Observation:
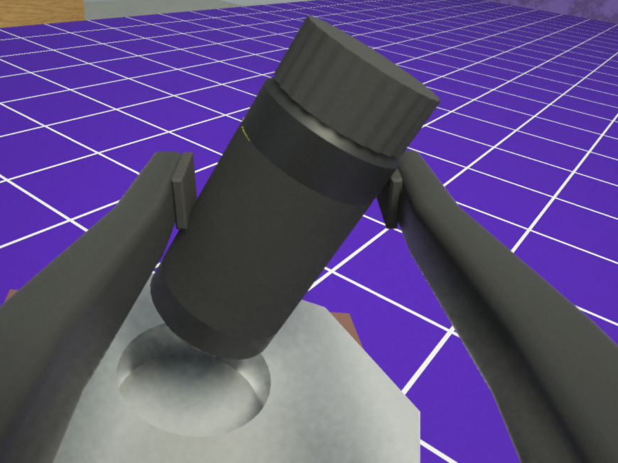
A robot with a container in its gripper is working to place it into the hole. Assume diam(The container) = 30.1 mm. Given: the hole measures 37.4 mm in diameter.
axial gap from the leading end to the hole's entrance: 19.9 mm
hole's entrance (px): [196, 371]
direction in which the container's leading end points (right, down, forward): [-0.50, 0.78, 0.37]
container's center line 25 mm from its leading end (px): [263, 228]

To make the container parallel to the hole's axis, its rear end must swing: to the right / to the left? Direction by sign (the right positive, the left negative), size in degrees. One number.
-18

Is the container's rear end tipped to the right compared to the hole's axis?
yes

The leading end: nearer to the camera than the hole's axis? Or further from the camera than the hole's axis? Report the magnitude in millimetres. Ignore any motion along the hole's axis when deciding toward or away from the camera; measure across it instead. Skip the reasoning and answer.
1.6 mm nearer

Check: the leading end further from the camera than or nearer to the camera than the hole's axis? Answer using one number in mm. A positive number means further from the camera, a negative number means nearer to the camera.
-1.6
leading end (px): [208, 312]

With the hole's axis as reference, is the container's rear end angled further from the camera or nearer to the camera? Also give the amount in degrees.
1° further
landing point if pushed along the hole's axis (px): [196, 376]
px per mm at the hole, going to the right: 4.1
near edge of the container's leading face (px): [201, 351]
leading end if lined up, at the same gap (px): [208, 307]
